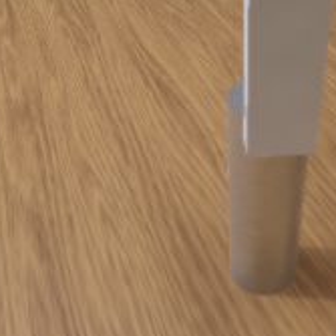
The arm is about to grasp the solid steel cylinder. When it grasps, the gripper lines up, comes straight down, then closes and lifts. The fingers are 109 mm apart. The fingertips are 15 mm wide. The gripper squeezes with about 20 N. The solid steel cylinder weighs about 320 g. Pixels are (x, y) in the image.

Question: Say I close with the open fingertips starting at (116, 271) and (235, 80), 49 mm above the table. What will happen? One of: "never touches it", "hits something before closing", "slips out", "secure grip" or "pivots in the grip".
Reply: never touches it
